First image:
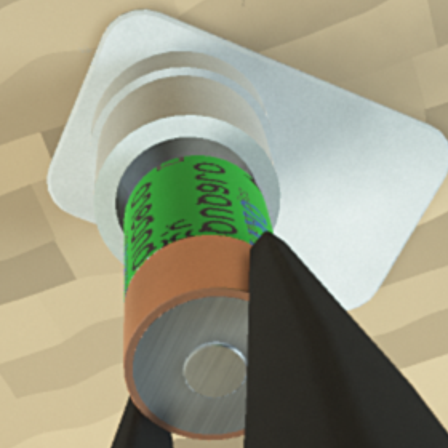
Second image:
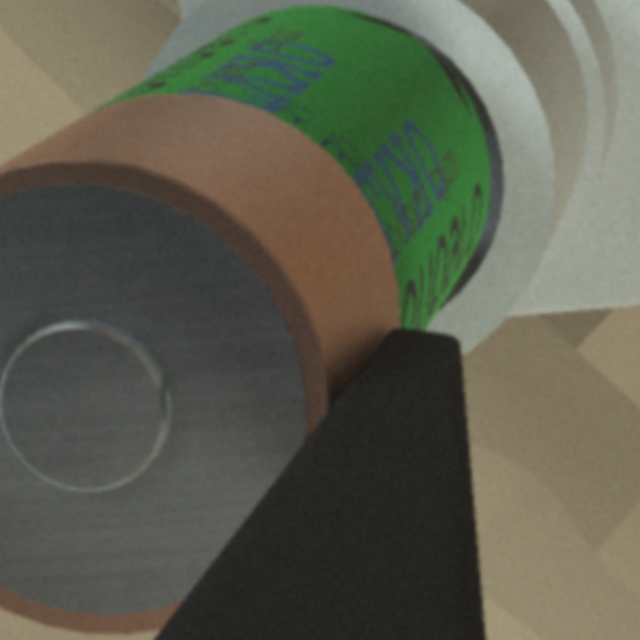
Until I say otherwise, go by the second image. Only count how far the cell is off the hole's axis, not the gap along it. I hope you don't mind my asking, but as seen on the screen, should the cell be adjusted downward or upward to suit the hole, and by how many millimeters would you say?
Downward, 2.2 mm
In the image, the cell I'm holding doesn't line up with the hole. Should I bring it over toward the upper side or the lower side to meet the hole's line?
lower
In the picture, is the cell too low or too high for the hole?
It's too high in the picture.
